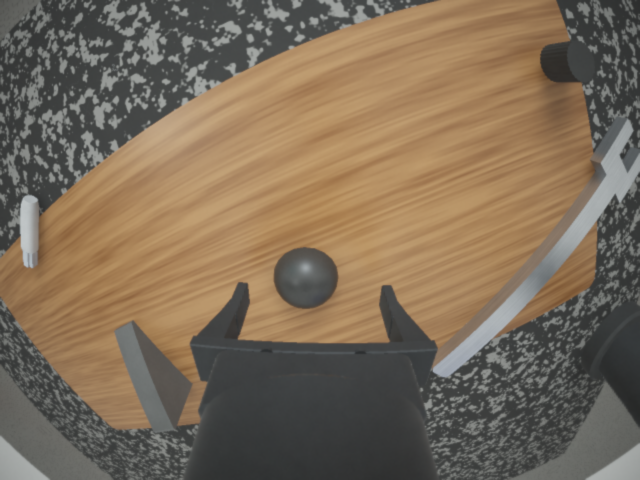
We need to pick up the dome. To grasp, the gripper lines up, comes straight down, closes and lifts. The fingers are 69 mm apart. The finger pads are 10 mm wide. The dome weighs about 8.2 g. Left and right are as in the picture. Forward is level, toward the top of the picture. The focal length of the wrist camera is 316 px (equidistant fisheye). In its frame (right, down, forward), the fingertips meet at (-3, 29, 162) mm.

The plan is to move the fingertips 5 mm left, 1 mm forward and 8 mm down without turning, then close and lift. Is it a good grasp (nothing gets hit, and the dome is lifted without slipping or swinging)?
No.
